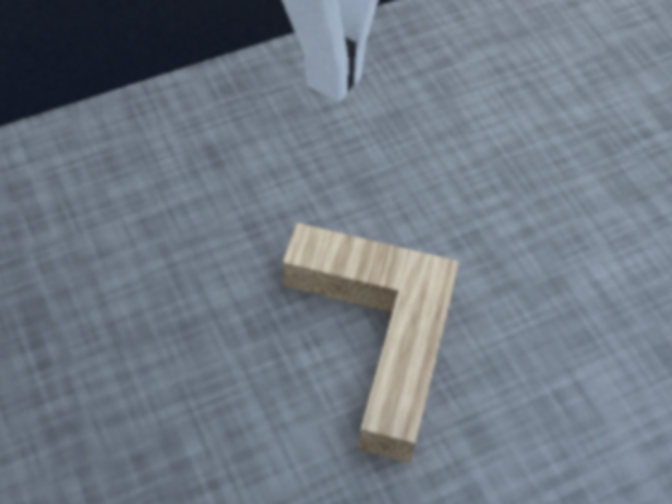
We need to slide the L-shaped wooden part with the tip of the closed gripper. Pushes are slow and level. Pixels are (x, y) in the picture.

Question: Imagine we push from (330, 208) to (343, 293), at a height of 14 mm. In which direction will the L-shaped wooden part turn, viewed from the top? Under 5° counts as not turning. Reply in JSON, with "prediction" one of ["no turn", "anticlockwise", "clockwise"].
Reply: {"prediction": "anticlockwise"}
